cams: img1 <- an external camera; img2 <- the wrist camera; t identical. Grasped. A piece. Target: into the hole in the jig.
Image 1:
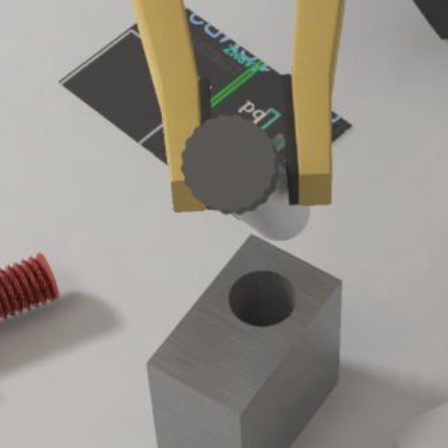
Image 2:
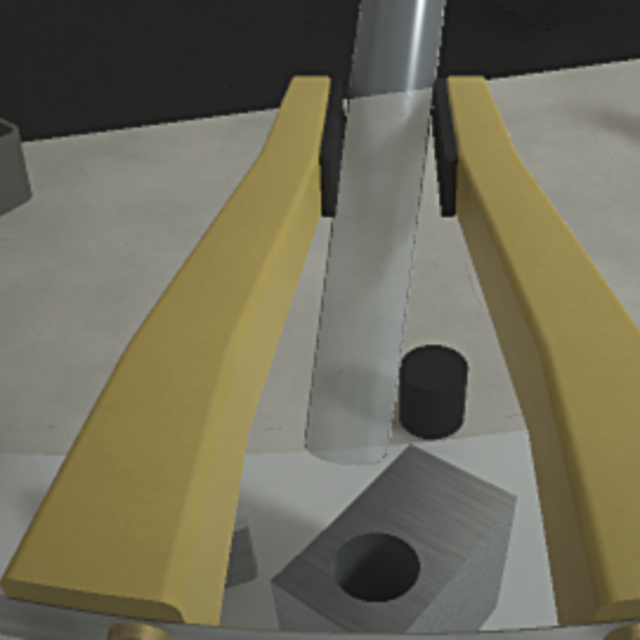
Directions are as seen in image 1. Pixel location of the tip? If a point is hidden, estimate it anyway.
(280, 211)
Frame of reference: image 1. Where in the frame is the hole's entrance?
(262, 298)
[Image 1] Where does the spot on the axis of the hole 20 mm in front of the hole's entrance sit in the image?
(261, 255)
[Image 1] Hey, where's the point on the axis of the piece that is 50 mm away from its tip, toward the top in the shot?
(258, 190)
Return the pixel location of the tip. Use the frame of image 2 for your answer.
(345, 453)
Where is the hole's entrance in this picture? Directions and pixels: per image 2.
(376, 566)
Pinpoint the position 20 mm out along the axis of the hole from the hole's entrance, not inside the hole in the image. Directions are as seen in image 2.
(375, 514)
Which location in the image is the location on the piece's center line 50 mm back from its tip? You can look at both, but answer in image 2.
(379, 188)
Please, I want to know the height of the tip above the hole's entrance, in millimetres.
39 mm
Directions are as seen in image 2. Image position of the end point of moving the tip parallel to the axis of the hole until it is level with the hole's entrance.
(351, 565)
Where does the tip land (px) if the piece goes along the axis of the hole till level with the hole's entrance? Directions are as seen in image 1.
(281, 297)
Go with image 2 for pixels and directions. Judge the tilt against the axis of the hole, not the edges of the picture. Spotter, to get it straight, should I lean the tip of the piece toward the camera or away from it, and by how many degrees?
Away from the camera, 31°
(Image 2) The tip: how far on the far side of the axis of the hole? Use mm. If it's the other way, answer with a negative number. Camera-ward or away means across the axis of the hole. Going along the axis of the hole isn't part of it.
0
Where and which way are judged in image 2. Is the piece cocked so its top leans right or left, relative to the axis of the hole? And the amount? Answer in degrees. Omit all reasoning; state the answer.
right, 9 deg
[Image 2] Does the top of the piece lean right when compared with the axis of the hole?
yes
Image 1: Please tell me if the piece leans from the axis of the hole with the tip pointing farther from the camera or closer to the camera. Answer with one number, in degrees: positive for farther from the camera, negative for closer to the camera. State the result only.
32
